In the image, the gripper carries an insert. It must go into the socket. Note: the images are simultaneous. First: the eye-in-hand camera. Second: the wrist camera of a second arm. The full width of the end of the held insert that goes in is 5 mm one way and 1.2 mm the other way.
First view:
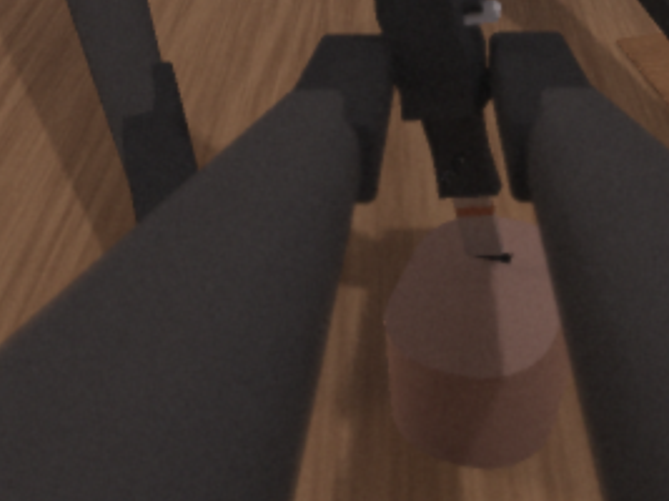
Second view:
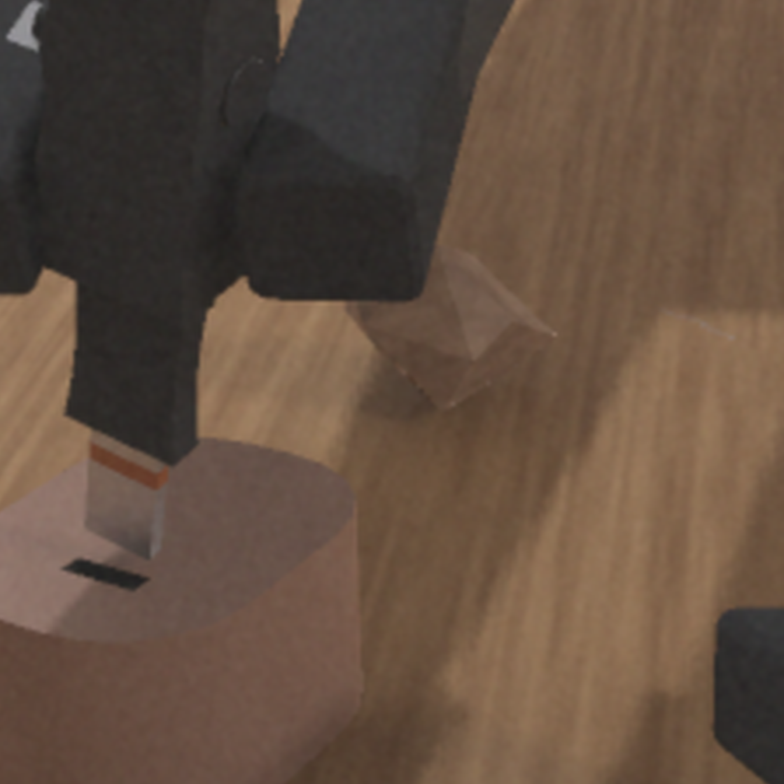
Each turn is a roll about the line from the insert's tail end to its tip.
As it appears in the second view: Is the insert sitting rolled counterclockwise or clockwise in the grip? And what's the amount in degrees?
19° clockwise

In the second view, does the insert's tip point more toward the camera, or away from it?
Away
